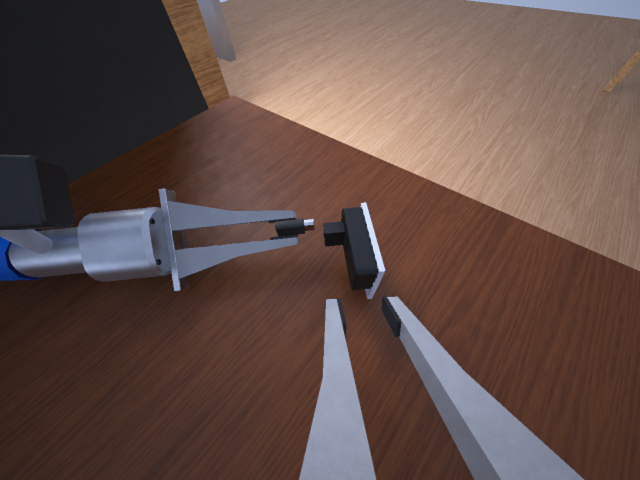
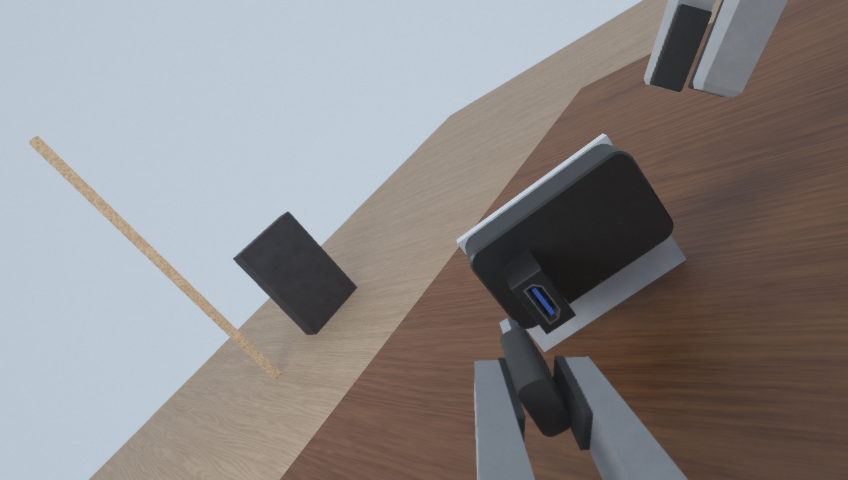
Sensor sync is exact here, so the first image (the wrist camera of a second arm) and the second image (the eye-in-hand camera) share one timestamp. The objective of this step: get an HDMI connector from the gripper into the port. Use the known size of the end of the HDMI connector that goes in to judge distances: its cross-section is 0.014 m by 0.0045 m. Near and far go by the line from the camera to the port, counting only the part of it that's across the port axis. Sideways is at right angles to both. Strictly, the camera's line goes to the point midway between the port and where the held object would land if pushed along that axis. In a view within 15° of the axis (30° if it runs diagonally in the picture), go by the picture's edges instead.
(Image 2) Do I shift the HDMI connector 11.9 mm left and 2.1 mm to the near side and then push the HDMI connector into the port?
Not yet. That move goes the wrong way. Roll the HDMI connector 6 degrees counterclockwise, as seen from its rear end. Move the HDMI connector 11.9 mm right and 2.1 mm to the near side. Then push it straight in.

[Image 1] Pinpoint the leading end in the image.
(314, 225)

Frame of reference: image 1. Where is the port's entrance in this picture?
(324, 235)

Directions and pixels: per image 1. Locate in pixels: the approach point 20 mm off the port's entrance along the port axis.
(301, 237)

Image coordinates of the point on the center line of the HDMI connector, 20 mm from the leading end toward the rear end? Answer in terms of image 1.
(292, 227)

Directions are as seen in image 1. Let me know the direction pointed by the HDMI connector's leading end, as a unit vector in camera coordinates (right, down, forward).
[0.99, -0.10, 0.00]

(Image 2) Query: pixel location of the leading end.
(516, 336)

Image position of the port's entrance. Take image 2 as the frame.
(544, 302)

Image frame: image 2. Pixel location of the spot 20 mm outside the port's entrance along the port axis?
(562, 335)

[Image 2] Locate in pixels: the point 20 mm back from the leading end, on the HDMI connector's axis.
(531, 374)

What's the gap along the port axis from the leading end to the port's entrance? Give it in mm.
8.0 mm

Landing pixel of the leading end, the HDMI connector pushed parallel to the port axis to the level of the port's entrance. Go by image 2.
(511, 323)

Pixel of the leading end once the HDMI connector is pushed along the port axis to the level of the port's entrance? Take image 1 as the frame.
(322, 224)
